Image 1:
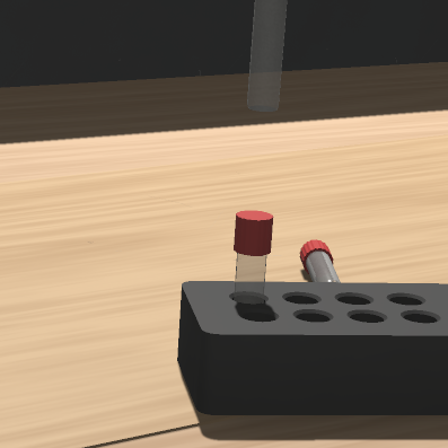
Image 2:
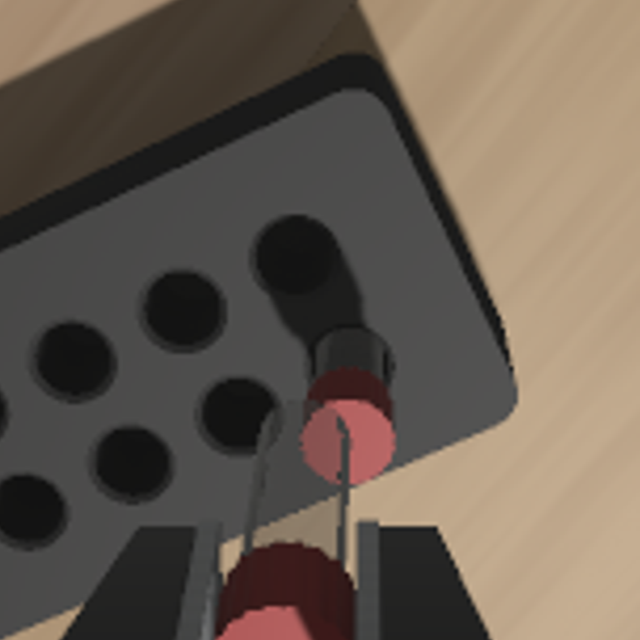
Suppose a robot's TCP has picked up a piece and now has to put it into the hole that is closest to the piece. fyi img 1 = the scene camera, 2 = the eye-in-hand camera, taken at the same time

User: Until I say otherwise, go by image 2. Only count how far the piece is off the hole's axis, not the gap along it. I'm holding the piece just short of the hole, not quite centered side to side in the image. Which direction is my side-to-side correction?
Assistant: Leftward.
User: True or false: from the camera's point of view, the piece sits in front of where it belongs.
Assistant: True
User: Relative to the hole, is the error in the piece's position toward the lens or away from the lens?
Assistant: Toward the lens
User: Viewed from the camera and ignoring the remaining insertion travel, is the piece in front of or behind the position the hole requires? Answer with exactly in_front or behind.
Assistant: in_front
